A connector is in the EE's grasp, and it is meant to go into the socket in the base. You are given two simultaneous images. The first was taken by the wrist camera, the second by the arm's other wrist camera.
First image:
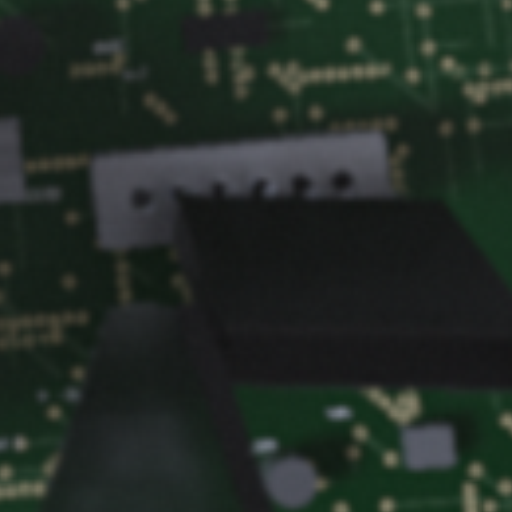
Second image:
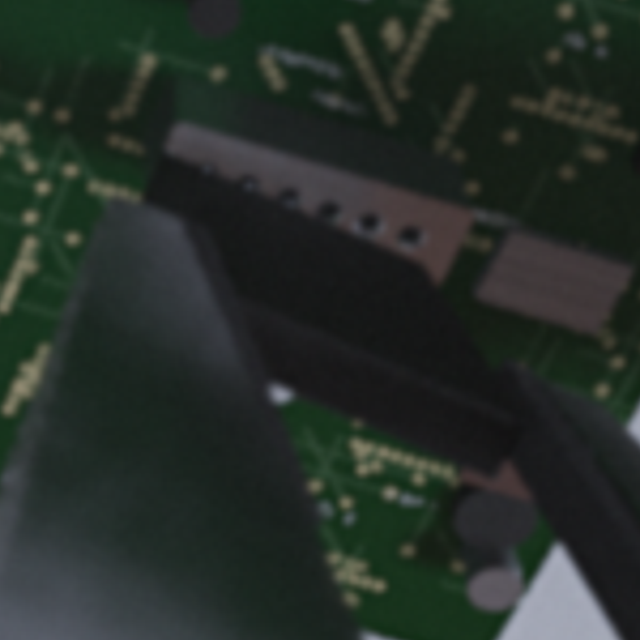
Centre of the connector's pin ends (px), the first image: (292, 193)
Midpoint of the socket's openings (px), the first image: (242, 190)
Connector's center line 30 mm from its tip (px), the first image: (369, 339)
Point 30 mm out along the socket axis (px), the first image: (295, 226)
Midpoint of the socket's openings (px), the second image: (308, 206)
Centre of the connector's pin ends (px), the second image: (265, 199)
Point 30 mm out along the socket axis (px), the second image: (357, 466)
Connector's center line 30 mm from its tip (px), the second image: (346, 364)
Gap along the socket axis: 1.8 mm
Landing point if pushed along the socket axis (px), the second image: (263, 187)
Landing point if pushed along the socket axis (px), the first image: (289, 191)

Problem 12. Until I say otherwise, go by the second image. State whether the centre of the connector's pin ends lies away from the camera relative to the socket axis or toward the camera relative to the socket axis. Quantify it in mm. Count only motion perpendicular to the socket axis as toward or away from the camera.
Toward, 2.4 mm

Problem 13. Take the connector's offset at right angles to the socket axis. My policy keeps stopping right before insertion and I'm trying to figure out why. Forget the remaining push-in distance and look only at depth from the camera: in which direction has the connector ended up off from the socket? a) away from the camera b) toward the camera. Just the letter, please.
b

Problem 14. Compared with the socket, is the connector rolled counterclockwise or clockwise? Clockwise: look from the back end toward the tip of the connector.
Clockwise

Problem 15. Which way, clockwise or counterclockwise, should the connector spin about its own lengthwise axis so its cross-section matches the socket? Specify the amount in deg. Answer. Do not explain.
Counterclockwise, 7°

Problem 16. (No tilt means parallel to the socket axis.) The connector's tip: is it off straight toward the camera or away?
Away, by 13°.

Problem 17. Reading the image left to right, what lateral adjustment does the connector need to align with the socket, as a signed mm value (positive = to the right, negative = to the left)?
+3.3 mm

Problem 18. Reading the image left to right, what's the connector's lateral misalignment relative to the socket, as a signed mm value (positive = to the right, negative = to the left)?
-3.3 mm

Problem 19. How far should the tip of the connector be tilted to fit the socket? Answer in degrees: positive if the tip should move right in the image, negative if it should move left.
+7°

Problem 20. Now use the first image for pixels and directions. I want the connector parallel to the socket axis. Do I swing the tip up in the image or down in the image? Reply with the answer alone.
Down

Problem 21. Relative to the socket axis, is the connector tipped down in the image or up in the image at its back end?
Down
